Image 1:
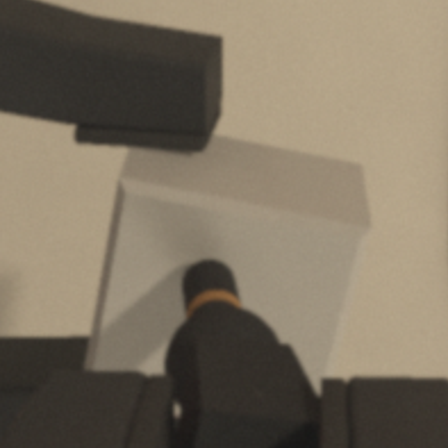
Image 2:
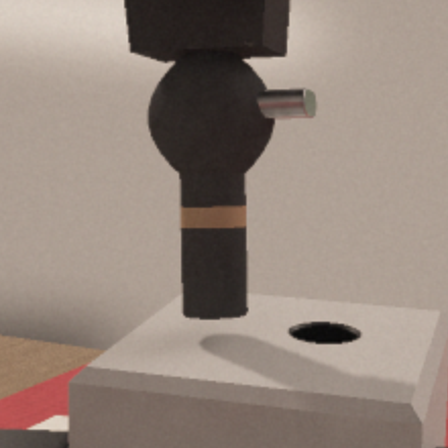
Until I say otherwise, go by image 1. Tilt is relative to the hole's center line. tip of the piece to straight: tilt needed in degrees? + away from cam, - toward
-4°

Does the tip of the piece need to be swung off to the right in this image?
Yes.

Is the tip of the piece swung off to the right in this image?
No.

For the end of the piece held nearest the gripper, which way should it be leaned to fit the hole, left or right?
left

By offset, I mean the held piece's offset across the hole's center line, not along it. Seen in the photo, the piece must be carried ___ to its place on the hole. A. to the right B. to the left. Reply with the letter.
A

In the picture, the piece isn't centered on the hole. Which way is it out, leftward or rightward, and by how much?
Leftward, 3.9 mm

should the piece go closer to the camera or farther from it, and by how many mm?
farther from the camera, 10.4 mm

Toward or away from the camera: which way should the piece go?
Away from the camera

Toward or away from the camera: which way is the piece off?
Toward the camera
